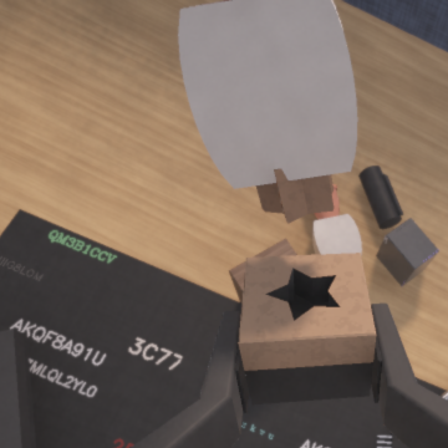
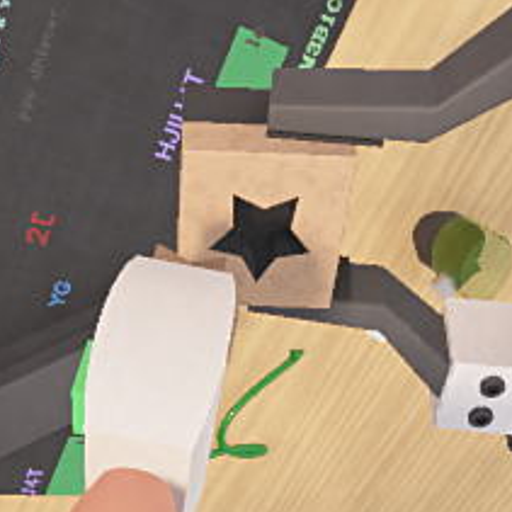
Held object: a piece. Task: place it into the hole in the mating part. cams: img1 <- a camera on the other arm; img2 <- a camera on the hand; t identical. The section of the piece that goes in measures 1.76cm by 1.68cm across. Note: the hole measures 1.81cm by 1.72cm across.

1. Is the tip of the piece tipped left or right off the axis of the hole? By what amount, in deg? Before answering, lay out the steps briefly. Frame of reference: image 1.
Tip at (302, 206)
30 mm back along its center line: (271, 62)
If it were straight, that would be at (295, 67)
The difference has a component of 24.7 px left
At about 5.35 px/mm, that's 24.7 / 5.35 = 4.6 mm
Its rear end leans asin(4.6 / 30) = 9° that way, so its tip points right
=> right, 9°
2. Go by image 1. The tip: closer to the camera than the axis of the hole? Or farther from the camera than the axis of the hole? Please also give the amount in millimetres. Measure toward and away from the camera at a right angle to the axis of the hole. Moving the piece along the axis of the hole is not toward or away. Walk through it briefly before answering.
Image 1: tip at (302, 206), hole at (306, 292)
Image 2: tip at (188, 285), hole at (261, 236)
Let g be the gap along the axis, d the offset away from image 1's camera, and s the offset to the right in image 1
s ≈ 0.2 mm
In image 1 it looks 19.8 mm out along the axis: 0.72 g + 0.69 d = 19.8
In image 2 it looks -12.3 mm across the axis (right is positive): -0.98 d + 0.19 s = -12.3
Solving: g = 15.4 mm, d = 12.6 mm
=> farther, 12.6 mm
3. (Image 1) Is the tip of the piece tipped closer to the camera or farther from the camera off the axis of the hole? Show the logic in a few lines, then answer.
If it were straight, the piece would be seen about 57° from end-on
It's seen about 67° from end-on
Its rear end leans 67 - 57 = 10° farther from the camera, so its tip points closer to the camera
=> closer
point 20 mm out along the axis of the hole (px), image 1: (302, 221)
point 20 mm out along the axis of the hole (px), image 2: (267, 305)
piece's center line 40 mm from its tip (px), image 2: (136, 487)
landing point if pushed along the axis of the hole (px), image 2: (188, 232)
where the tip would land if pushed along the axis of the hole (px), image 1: (305, 258)
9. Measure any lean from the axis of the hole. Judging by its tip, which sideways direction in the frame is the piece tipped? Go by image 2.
Right
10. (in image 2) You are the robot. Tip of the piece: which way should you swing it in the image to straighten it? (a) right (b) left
b
